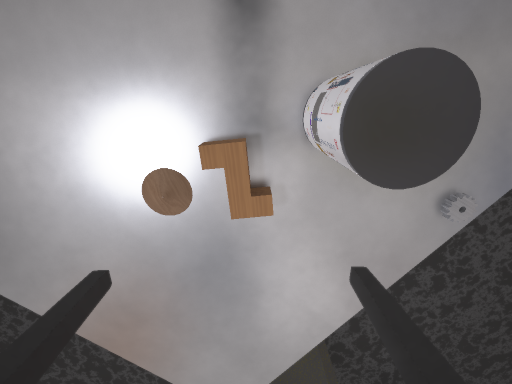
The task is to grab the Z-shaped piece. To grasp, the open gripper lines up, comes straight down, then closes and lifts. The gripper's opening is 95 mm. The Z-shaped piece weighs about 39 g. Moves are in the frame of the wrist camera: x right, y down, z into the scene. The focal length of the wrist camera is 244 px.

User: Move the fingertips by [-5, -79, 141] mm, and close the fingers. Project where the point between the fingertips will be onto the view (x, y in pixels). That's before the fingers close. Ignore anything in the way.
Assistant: [240, 145]

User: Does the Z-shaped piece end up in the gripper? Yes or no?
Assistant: Yes
